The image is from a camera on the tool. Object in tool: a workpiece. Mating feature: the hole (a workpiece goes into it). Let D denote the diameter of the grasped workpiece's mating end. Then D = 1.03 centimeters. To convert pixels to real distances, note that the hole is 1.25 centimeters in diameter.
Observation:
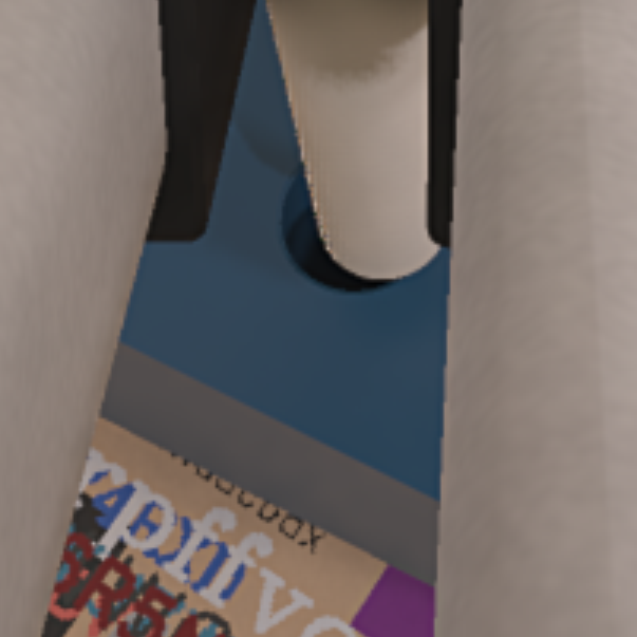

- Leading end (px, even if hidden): (384, 218)
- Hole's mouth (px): (355, 216)
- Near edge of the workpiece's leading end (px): (393, 275)
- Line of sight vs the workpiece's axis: 17°
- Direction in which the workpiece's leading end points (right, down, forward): [-0.01, 0.42, 0.91]
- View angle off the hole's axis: 17°
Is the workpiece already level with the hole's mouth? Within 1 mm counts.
No
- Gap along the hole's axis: 10.9 mm
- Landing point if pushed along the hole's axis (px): (389, 255)
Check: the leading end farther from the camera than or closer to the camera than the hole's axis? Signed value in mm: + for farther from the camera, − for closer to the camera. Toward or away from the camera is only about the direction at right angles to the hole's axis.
-3.8
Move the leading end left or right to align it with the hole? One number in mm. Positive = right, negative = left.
-2.3
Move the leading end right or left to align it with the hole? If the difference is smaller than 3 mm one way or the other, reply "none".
none
